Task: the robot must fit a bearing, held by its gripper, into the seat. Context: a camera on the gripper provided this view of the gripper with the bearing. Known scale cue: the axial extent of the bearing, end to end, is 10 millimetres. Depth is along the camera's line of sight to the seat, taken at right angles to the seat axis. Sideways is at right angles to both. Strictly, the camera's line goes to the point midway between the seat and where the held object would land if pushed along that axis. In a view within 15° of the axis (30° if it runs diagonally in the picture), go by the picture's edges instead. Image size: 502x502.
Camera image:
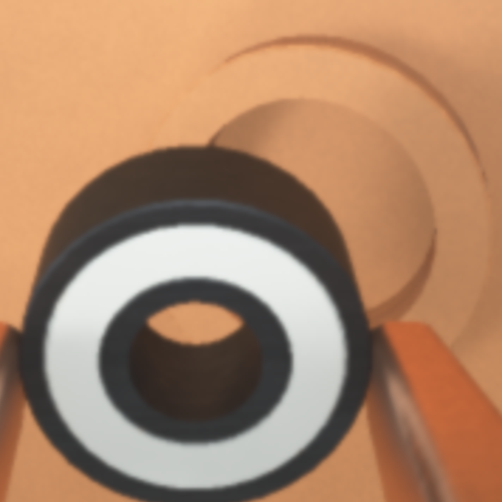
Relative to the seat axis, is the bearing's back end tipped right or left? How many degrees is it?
18 deg right
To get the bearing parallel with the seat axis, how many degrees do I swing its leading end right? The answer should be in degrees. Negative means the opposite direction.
18
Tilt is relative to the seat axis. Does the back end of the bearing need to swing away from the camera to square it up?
No
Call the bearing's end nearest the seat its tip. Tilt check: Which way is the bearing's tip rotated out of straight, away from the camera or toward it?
The tip is rotated 5° toward the camera.
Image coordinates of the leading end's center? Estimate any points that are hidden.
(195, 290)
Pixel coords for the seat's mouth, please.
(306, 224)
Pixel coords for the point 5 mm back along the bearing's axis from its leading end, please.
(195, 325)
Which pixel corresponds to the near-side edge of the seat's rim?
(364, 115)
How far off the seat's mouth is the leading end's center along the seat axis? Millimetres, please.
27.5 mm
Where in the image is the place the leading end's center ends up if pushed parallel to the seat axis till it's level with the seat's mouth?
(252, 202)
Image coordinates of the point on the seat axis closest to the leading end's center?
(264, 320)
